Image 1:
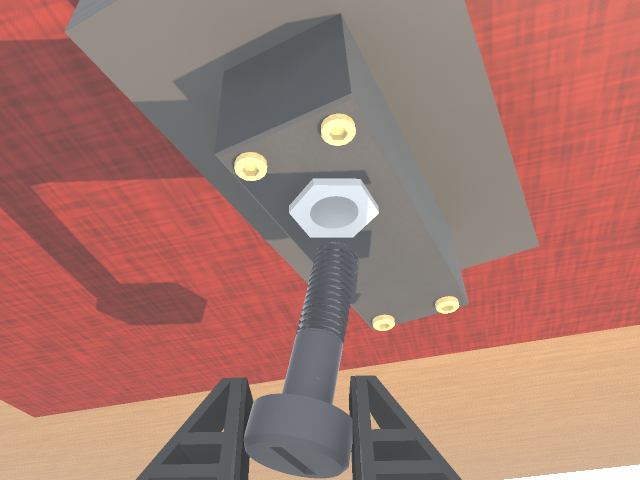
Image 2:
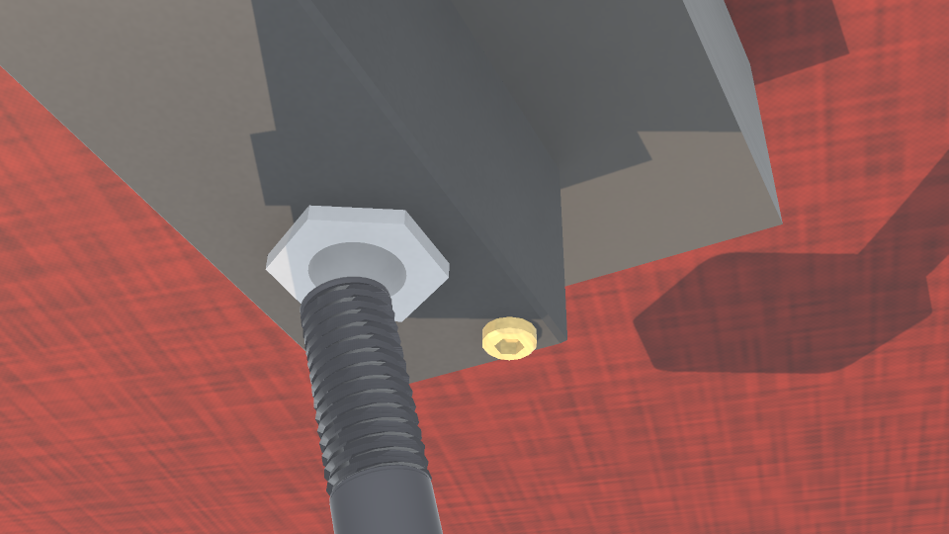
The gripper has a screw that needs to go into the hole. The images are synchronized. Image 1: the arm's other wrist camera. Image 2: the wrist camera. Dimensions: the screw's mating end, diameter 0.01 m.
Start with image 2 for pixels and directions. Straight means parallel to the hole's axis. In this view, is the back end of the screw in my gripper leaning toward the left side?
No
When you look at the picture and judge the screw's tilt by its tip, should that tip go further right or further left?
The tip should go further right.
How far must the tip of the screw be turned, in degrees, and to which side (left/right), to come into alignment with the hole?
13 degrees, right
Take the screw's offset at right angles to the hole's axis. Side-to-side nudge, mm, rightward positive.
1.0 mm
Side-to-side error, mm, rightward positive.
-1.0 mm
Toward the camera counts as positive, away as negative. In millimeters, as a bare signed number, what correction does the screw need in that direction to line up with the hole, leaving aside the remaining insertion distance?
-5.2
